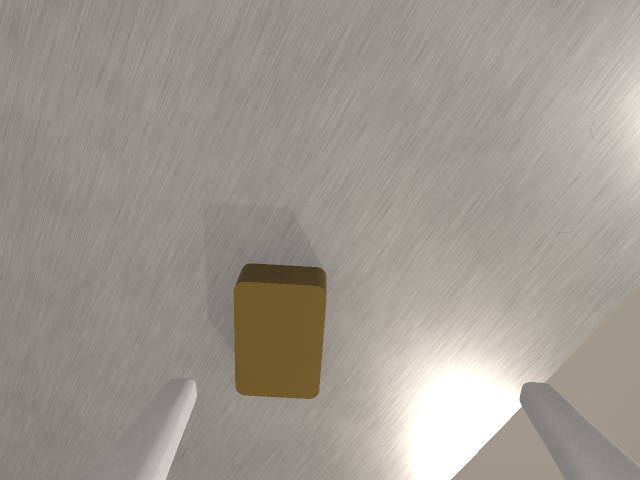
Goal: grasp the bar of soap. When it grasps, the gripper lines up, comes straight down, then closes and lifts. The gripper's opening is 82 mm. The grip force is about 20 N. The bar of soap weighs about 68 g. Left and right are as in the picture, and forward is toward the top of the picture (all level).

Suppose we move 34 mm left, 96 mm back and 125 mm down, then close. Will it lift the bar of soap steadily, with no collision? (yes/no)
yes
